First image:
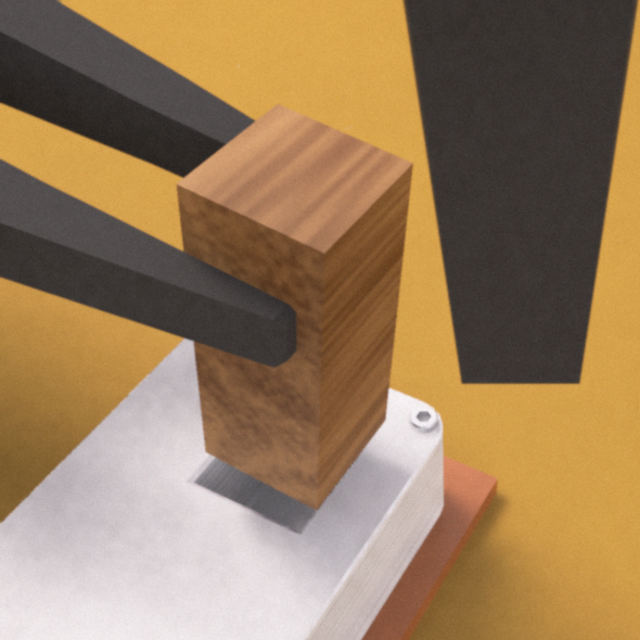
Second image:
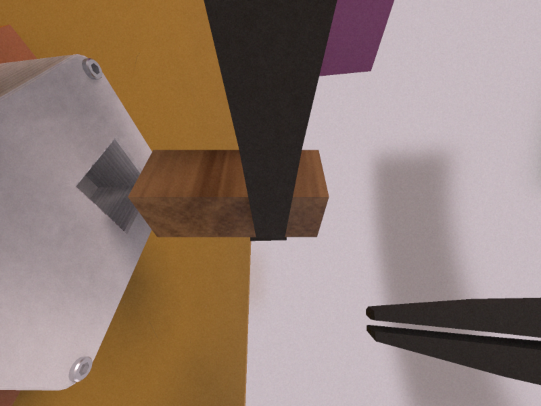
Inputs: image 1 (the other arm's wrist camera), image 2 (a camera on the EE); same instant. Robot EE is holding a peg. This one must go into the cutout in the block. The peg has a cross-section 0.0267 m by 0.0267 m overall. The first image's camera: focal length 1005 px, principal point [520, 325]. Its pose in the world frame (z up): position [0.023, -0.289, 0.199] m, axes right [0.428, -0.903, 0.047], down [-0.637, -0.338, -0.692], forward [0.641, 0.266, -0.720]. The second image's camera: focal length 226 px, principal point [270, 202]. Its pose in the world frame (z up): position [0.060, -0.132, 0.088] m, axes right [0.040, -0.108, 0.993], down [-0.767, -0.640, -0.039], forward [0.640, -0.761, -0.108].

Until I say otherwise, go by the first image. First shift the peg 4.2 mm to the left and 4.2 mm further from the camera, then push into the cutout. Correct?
No. Swing the peg's tail end 6° to the left and 3° further from the camera, pivoting on its tip. Then make that move, and slide it straight in.
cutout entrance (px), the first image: [282, 457]
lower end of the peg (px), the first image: [298, 435]
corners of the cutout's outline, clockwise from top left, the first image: [267, 393], [367, 436], [299, 529], [192, 480]
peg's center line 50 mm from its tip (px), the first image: [299, 264]
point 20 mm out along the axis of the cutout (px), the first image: [270, 400]
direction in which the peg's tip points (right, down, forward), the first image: [-0.16, 0.68, 0.72]
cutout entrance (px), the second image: [121, 185]
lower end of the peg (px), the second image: [155, 194]
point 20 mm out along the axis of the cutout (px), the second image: [167, 183]
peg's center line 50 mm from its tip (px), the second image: [270, 194]
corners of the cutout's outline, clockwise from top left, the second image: [117, 138], [150, 185], [126, 230], [78, 186]
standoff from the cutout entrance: 11.8 mm
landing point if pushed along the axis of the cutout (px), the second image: [129, 195]
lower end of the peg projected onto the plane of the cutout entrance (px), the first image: [304, 468]
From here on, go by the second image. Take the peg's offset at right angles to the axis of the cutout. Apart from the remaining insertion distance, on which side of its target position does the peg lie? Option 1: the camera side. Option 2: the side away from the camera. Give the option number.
2
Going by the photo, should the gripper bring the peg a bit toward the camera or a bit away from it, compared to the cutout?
A bit toward the camera, 4.0 mm.
